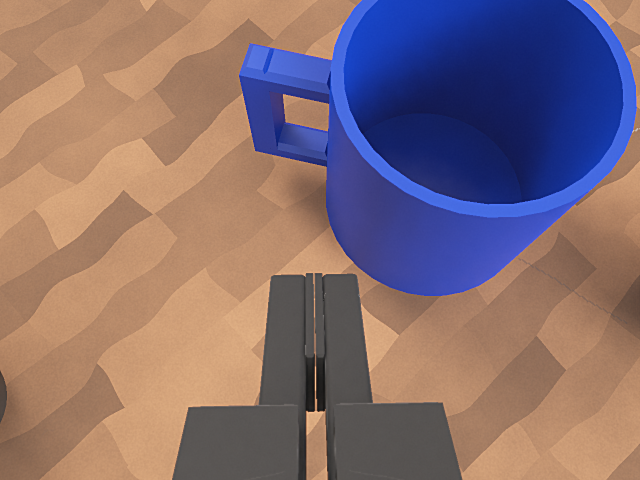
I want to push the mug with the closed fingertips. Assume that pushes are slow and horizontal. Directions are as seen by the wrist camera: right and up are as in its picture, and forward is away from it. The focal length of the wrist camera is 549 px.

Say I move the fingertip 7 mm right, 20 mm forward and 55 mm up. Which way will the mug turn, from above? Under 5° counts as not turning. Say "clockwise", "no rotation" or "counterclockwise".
clockwise

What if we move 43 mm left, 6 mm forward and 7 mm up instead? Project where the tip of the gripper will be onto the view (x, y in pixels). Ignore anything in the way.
(155, 269)

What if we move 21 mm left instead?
(232, 299)

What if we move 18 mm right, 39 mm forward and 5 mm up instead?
(371, 272)
